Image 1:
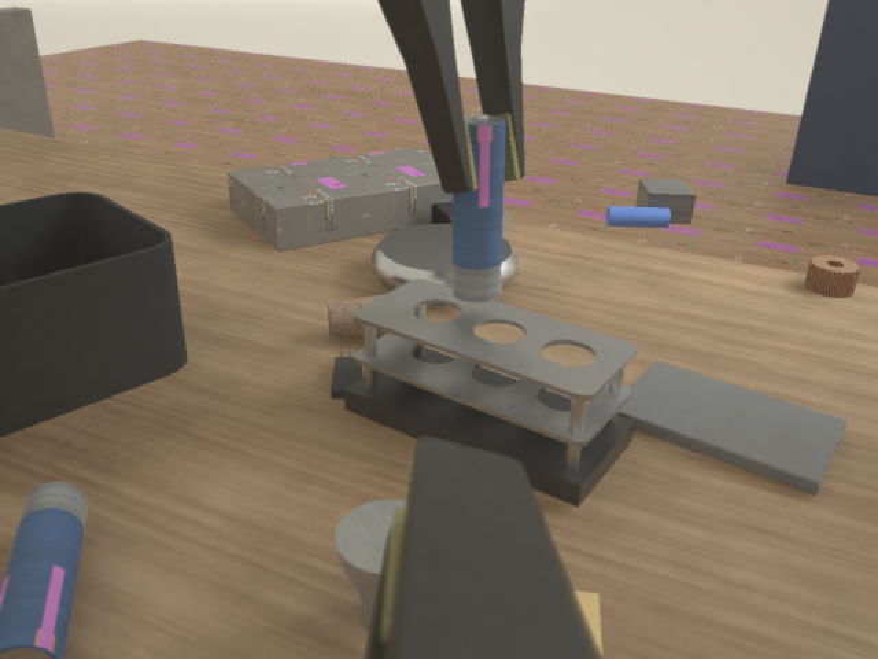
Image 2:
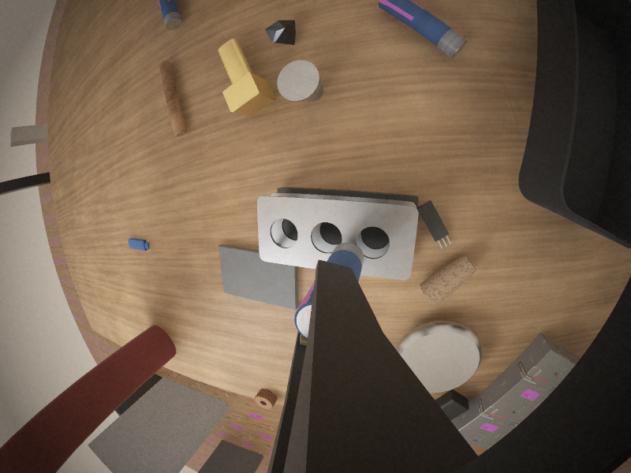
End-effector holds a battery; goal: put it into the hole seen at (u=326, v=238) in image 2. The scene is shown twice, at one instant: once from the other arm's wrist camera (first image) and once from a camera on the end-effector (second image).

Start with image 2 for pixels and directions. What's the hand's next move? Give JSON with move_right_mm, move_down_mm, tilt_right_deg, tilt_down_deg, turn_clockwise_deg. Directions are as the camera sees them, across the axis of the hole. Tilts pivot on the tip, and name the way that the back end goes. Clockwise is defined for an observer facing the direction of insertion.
{"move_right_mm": -15.0, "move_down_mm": -8.1, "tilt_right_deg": -3, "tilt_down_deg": -1, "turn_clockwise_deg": 0}
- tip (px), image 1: [476, 293]
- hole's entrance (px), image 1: [499, 330]
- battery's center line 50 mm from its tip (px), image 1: [478, 162]
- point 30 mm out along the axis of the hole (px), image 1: [505, 254]
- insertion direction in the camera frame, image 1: [-0.03, 0.89, 0.46]
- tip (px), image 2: [347, 257]
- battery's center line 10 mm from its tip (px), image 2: [345, 264]
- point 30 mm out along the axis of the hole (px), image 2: [309, 254]
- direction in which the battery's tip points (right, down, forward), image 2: [0.24, -0.29, 0.93]
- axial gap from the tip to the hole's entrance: 0.77 cm
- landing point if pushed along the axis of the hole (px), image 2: [350, 253]
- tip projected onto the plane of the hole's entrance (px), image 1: [475, 312]
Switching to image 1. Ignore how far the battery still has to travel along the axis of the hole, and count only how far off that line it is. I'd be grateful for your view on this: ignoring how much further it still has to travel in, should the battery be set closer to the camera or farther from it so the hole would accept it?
closer
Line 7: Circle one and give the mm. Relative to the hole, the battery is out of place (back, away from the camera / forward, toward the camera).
Back, away from the camera, 14.2 mm
